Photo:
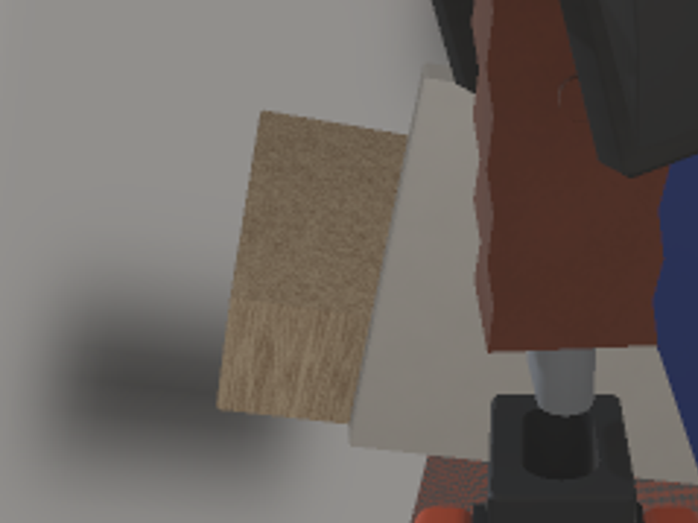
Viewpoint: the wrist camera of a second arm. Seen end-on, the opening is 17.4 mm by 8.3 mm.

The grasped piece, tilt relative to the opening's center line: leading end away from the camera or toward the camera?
Away
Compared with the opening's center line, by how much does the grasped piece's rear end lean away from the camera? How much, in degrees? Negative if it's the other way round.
-4
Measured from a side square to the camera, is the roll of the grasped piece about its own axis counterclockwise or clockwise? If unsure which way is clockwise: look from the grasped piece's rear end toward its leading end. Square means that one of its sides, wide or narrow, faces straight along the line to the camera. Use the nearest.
Counterclockwise
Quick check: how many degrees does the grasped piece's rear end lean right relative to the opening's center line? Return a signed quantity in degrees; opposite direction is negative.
+1
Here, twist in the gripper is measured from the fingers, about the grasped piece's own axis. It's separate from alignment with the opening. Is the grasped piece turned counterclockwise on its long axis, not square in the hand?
No
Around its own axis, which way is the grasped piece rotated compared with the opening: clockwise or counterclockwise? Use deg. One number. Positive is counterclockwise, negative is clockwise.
+6
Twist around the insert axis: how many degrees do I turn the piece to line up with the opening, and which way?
6°, clockwise
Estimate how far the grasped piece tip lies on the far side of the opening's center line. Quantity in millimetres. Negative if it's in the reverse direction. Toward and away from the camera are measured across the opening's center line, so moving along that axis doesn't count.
+4
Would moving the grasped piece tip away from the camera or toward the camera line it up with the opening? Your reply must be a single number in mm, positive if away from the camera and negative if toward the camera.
-4
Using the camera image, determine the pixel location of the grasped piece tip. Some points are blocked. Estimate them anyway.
x=559, y=382
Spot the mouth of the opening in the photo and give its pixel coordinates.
x=558, y=440
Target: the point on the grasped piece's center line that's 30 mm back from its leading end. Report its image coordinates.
x=566, y=117
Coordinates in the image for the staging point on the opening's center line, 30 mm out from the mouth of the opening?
x=562, y=172
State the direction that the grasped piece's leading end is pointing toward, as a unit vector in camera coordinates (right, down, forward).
[-0.02, 0.89, 0.45]
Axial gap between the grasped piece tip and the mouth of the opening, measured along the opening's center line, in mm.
5 mm
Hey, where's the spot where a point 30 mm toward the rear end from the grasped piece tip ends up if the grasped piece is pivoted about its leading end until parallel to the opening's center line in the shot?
x=563, y=111
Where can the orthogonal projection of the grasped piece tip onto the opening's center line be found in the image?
x=559, y=395
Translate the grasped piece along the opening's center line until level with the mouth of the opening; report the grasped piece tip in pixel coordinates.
x=558, y=426
